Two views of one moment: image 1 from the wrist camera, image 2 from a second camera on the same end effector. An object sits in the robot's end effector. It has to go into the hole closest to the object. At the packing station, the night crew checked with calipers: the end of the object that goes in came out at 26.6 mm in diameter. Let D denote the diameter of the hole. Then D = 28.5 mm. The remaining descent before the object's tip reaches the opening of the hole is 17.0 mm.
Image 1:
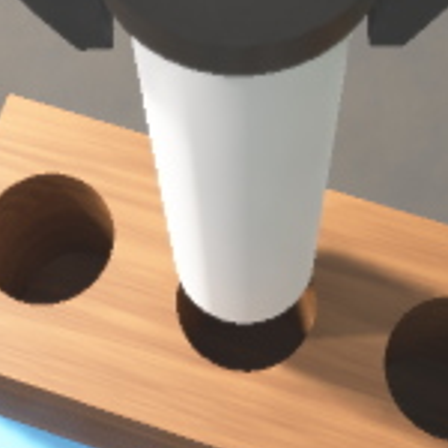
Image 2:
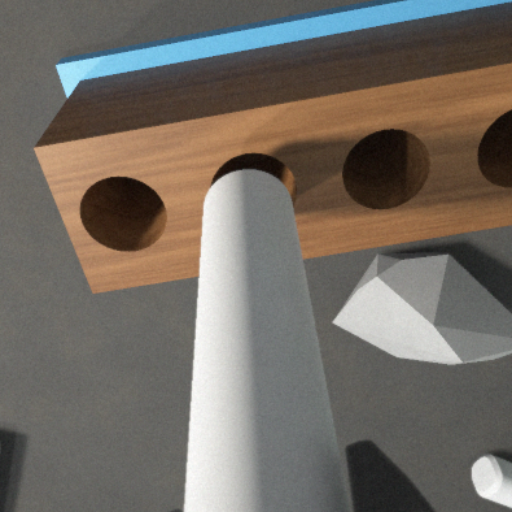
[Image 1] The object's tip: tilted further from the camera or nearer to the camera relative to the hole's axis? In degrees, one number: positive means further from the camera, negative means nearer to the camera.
0.9

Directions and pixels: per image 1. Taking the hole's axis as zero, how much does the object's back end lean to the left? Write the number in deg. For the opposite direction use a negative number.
0.1

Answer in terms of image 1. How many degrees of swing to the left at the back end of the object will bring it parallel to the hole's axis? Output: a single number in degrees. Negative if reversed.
-0.1

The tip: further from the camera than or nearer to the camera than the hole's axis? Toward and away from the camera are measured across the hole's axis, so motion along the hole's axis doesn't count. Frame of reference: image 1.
further

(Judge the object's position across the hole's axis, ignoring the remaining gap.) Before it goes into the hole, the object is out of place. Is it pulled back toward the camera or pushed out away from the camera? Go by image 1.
Pushed out

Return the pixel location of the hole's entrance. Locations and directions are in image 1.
(245, 300)

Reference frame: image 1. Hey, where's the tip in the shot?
(244, 254)

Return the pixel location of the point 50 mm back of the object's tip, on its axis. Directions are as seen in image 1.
(243, 163)

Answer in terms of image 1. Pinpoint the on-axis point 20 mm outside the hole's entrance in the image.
(245, 272)

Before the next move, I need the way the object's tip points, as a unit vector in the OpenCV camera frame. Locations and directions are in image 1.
[0.02, 0.44, 0.90]

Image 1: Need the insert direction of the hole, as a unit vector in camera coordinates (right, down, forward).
[0.02, 0.46, 0.89]

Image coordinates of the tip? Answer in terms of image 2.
(248, 208)

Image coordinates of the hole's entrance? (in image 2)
(253, 193)

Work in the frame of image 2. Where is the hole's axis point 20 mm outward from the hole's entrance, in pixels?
(255, 224)

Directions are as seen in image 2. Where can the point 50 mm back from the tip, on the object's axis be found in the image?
(254, 315)

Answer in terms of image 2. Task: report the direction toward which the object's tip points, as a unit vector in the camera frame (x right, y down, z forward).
[-0.05, -0.56, 0.82]

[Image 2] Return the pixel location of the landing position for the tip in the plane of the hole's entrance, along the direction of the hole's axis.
(246, 183)

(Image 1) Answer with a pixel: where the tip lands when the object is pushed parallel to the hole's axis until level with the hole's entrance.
(245, 279)
